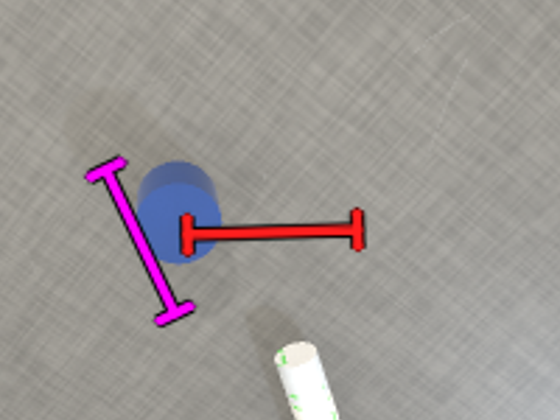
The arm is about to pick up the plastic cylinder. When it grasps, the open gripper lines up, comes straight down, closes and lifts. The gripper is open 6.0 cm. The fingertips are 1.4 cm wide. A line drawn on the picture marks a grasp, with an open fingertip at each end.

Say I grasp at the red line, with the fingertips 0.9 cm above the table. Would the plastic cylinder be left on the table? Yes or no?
Yes
